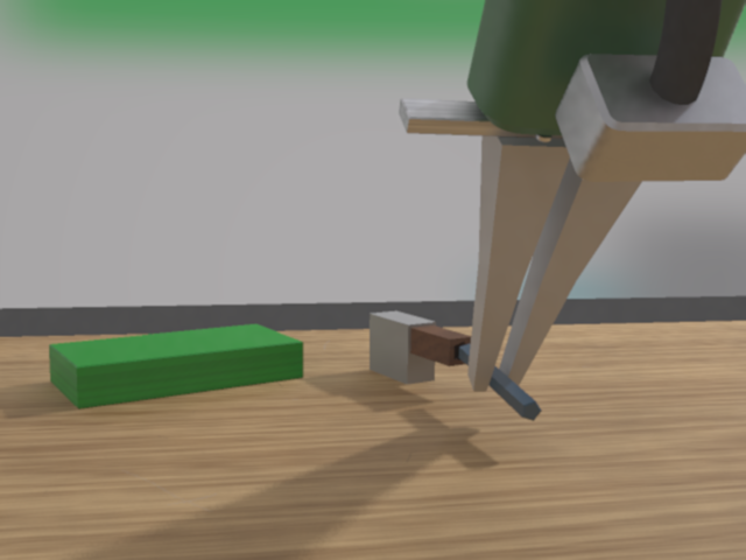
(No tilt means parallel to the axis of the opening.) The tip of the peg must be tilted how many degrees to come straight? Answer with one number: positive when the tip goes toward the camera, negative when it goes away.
+16.1°
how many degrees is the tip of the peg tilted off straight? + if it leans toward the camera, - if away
-16.1°
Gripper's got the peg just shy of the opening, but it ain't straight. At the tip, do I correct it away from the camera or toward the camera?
Toward
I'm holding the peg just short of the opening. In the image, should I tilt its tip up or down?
Down
